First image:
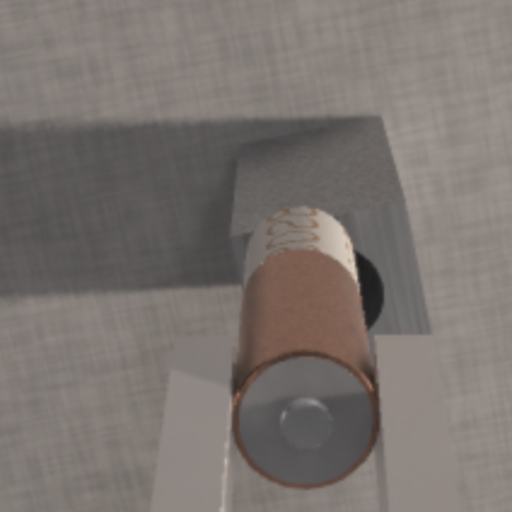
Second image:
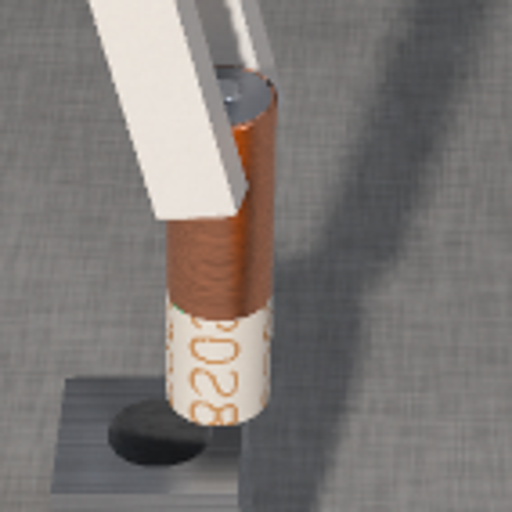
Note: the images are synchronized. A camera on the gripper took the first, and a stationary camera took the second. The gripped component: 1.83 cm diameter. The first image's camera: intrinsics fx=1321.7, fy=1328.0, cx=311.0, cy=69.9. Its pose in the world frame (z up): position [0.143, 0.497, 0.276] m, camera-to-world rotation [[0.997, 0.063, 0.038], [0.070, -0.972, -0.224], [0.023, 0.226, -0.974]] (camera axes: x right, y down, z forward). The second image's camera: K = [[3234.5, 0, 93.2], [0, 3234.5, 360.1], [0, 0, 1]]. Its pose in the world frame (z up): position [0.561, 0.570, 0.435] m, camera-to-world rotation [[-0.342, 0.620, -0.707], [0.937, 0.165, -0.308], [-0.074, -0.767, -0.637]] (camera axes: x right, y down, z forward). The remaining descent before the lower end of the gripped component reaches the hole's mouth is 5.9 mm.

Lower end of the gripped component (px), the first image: [299, 257]
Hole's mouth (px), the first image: [331, 296]
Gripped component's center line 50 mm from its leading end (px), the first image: [304, 373]
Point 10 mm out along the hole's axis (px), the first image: [333, 319]
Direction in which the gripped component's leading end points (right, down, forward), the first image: [-0.02, -0.17, 0.99]
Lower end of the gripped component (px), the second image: [218, 393]
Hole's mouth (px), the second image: [160, 432]
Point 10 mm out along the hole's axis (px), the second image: [156, 389]
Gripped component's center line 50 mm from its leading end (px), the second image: [220, 168]
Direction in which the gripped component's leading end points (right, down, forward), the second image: [0.02, 0.76, 0.65]
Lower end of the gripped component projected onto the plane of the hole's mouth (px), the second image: [219, 418]
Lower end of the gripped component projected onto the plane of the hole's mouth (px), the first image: [299, 245]
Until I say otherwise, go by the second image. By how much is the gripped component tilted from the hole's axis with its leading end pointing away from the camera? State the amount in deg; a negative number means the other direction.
1
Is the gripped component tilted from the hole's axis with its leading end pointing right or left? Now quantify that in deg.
Left, 3°
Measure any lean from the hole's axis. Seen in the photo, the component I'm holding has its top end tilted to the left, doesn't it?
No
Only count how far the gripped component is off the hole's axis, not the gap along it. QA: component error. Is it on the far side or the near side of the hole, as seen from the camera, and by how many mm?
Far side, 2.5 mm
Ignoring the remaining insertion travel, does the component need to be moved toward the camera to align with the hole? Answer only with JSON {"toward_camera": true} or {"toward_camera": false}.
{"toward_camera": true}
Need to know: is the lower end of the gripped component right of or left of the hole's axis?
Right
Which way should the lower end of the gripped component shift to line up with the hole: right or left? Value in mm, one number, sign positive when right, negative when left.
-10.7
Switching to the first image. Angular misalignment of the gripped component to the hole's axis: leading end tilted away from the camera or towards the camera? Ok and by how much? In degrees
Away, 3°
